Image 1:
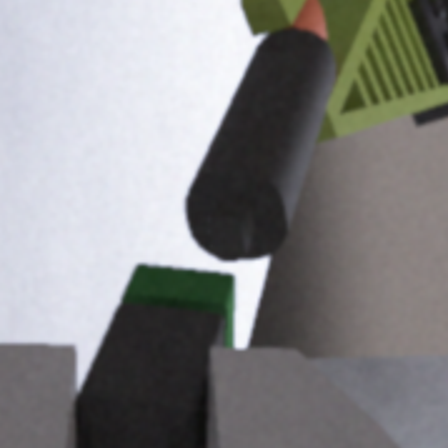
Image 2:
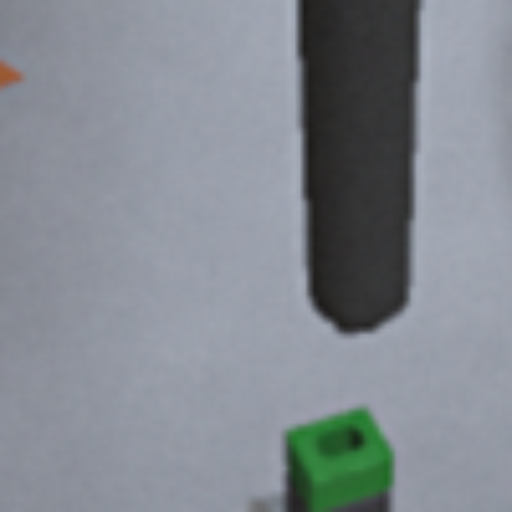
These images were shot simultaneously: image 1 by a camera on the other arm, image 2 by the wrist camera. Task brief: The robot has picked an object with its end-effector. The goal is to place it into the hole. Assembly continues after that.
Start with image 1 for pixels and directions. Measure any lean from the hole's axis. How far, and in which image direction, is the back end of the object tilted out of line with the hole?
1.5° to the right
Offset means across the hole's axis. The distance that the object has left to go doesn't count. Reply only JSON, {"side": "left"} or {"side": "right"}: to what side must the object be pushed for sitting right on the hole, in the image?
{"side": "left"}
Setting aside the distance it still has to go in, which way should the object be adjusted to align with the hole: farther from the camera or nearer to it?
Nearer
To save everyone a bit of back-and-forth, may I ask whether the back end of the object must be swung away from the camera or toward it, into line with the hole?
Away
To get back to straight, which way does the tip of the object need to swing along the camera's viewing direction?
Toward the camera
